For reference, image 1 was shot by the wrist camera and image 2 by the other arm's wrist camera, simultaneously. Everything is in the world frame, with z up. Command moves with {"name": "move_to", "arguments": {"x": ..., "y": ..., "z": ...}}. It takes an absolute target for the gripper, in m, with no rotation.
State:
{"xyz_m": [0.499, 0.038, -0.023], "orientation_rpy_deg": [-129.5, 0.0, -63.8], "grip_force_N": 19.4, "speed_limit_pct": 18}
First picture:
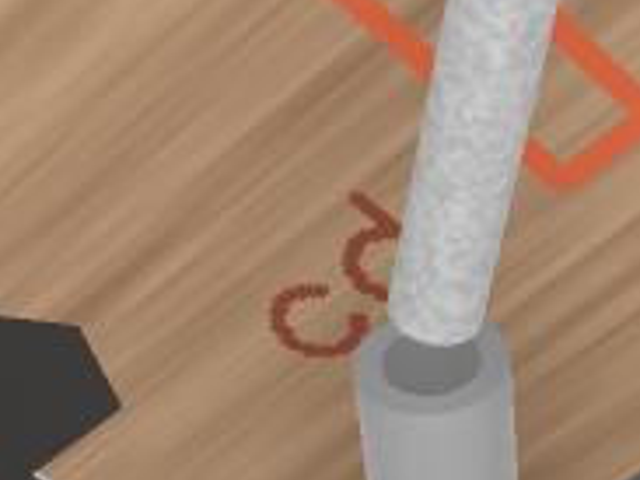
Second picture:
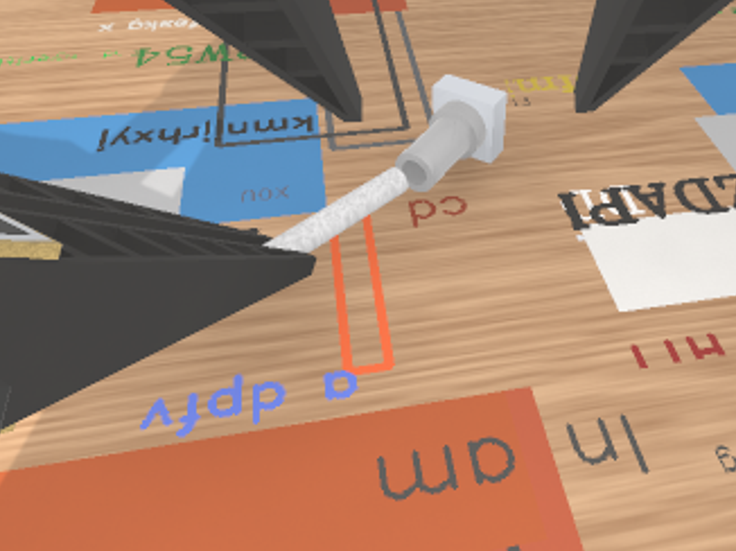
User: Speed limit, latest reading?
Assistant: 18%
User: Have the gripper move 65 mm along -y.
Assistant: {"name": "move_to", "arguments": {"x": 0.499, "y": -0.027, "z": -0.023}}
